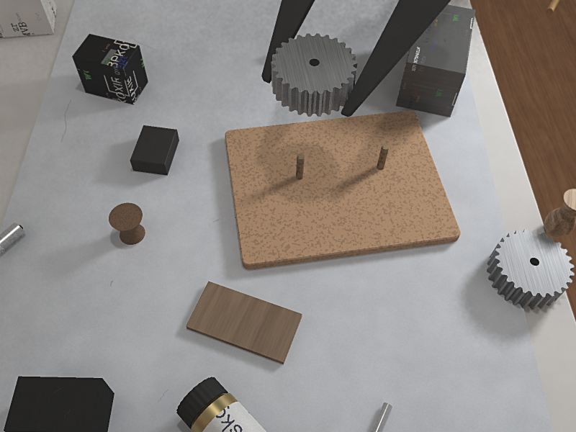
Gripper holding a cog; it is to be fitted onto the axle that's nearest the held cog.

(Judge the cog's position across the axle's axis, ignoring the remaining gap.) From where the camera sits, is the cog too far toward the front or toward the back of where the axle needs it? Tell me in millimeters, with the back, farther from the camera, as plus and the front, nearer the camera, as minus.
+4.3 mm
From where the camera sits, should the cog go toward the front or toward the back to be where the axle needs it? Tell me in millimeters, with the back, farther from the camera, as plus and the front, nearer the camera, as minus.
-4.3 mm
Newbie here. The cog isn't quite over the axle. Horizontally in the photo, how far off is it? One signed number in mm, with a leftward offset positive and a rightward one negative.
-5.0 mm
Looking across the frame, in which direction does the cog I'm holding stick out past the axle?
To the right.
